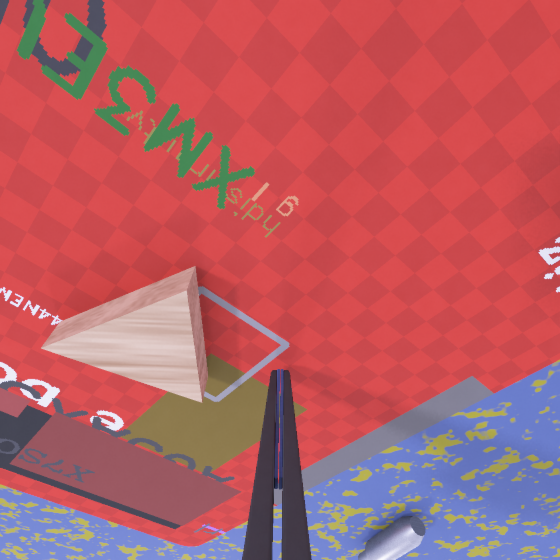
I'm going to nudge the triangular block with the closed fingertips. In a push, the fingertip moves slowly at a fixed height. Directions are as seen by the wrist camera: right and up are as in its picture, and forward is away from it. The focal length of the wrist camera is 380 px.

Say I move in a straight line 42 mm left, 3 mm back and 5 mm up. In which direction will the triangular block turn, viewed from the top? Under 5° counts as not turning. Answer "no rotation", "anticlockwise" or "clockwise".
clockwise

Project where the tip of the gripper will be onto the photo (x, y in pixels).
(160, 362)
